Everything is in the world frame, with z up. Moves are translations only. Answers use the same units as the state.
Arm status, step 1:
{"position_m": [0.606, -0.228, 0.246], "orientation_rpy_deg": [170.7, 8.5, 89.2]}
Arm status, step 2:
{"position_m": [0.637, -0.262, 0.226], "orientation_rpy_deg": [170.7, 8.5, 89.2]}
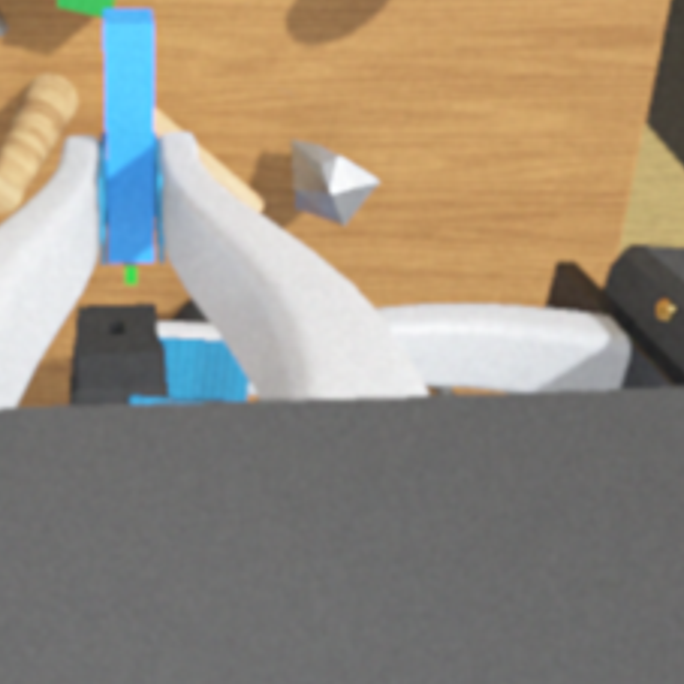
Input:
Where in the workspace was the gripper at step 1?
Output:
[0.606, -0.228, 0.246]
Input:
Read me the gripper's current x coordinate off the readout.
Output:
0.637 m
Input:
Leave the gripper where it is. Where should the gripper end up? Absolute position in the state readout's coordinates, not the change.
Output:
[0.637, -0.262, 0.226]
